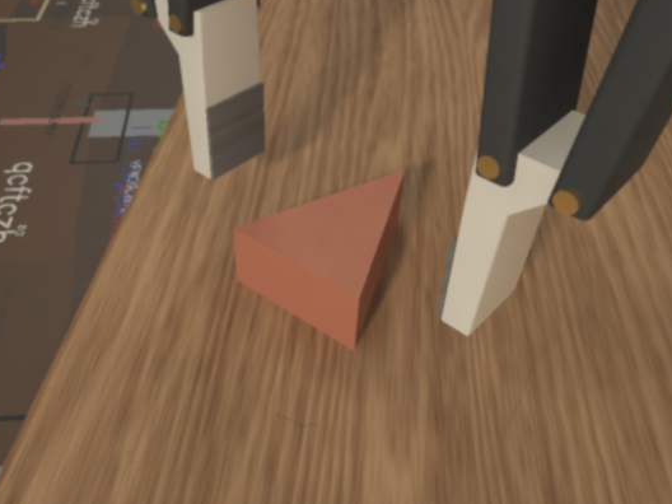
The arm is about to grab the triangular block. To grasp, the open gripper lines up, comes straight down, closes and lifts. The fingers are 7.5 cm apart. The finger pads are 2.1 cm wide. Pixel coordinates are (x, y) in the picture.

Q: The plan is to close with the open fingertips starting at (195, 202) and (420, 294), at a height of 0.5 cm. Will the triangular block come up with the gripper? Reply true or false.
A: true
